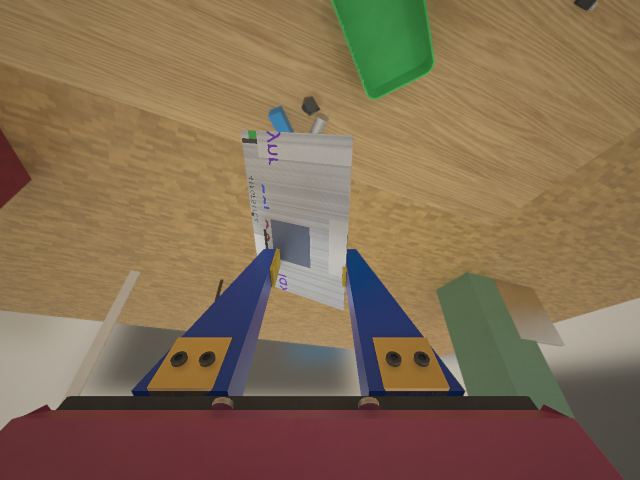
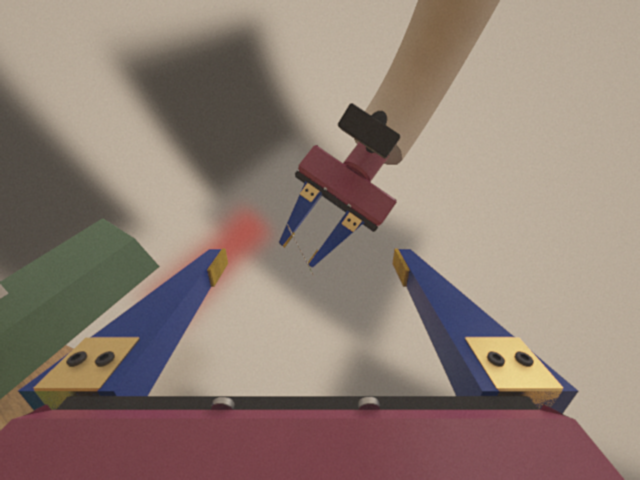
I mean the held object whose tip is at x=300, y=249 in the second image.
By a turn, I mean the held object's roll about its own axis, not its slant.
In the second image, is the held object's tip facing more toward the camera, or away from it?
Toward
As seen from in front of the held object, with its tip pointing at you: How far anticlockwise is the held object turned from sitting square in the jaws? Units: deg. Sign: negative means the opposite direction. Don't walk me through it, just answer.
-26
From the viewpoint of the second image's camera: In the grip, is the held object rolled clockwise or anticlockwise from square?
Clockwise
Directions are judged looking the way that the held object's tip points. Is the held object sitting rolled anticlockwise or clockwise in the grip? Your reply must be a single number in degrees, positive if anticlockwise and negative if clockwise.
26
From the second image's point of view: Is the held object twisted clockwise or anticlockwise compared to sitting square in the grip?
Clockwise
